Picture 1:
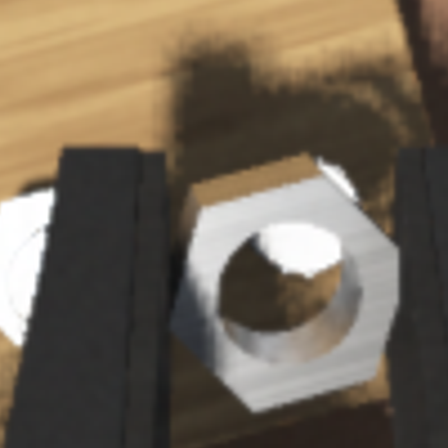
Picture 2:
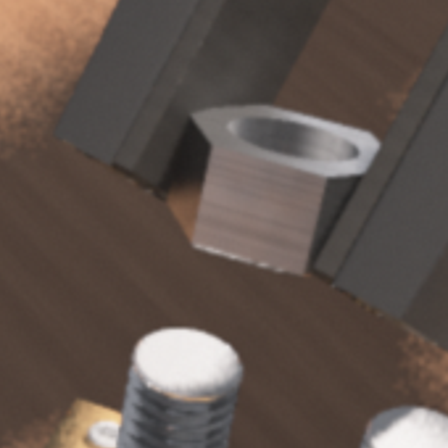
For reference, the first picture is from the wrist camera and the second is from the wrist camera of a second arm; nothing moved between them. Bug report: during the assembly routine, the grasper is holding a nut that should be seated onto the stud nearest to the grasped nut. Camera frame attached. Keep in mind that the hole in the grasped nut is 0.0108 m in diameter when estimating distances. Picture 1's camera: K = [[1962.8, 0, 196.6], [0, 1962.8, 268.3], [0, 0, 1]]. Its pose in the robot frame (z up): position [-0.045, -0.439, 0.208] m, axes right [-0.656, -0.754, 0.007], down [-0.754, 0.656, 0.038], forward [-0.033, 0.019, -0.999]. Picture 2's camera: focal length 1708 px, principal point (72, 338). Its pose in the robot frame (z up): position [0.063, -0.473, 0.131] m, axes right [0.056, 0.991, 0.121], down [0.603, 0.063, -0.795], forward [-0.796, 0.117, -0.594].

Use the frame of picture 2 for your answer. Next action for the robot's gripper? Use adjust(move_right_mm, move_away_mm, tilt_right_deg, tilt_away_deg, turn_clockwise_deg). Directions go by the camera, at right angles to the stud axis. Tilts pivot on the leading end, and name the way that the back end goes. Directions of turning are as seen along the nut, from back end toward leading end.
adjust(-4.6, -1.9, -1, -14, 0)
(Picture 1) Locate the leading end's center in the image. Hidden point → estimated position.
(273, 266)
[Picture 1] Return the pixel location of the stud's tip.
(305, 216)
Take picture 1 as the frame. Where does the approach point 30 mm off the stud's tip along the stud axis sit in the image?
(332, 221)
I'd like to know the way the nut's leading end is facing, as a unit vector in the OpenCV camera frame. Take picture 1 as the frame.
[-0.10, -0.25, 0.96]
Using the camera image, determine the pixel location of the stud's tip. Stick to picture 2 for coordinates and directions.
(188, 360)
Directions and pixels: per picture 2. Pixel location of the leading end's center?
(271, 236)
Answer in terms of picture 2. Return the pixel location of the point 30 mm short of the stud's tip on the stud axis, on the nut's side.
(251, 51)
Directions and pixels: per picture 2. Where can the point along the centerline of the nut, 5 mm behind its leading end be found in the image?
(284, 179)
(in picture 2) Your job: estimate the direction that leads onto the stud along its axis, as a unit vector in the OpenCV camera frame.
[-0.12, 0.80, 0.59]
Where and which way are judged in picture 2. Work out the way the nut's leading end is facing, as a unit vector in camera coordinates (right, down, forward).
[-0.17, 0.90, 0.39]
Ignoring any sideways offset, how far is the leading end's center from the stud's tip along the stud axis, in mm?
13.0 mm
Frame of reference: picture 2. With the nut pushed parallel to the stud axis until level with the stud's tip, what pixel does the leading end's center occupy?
(242, 359)
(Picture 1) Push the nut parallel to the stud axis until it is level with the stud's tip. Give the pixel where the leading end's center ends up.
(266, 260)
